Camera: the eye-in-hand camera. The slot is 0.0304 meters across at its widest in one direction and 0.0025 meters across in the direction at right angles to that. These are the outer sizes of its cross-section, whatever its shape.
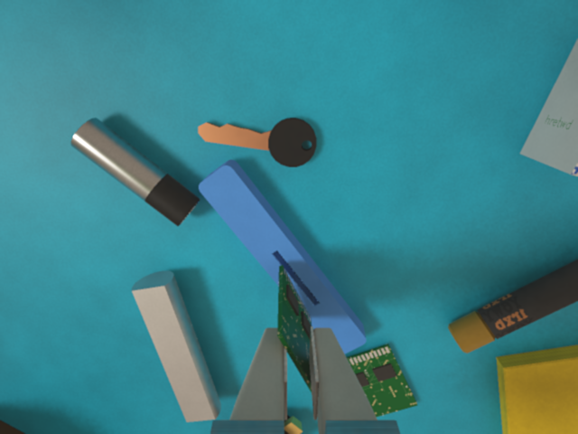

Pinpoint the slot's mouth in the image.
[296, 279]
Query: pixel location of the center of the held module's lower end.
[295, 292]
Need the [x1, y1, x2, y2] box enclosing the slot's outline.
[272, 250, 319, 305]
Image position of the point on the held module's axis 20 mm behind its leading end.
[297, 324]
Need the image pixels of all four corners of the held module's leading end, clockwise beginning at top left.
[278, 266], [282, 264], [311, 317], [307, 318]
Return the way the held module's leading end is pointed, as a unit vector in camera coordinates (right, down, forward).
[0.00, -0.40, 0.92]
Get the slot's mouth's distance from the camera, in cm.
15.8 cm
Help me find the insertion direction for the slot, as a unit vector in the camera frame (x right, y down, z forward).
[0.07, -0.37, 0.93]
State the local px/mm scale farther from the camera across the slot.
2.1
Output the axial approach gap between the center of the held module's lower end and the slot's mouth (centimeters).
0.18
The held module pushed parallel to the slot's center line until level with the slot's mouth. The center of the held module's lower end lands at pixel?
[295, 290]
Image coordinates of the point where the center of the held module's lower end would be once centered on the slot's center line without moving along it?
[296, 281]
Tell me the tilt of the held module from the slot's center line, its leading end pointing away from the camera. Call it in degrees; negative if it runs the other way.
-1.8
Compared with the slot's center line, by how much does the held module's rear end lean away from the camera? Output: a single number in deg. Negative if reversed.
1.8
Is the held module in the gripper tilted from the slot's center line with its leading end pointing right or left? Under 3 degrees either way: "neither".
left
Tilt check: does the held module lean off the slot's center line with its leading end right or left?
left
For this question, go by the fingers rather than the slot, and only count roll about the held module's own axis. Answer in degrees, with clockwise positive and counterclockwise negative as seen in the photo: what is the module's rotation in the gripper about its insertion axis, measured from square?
-24.8°
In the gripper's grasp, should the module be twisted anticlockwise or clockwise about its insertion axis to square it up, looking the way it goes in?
Clockwise
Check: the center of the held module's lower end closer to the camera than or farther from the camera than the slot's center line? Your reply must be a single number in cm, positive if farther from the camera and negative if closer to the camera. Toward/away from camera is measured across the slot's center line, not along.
0.55
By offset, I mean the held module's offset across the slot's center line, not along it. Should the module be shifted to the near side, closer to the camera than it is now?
Yes
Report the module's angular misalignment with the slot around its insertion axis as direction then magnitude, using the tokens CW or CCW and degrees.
CW 11.6
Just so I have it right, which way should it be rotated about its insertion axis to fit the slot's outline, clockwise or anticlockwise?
Anticlockwise
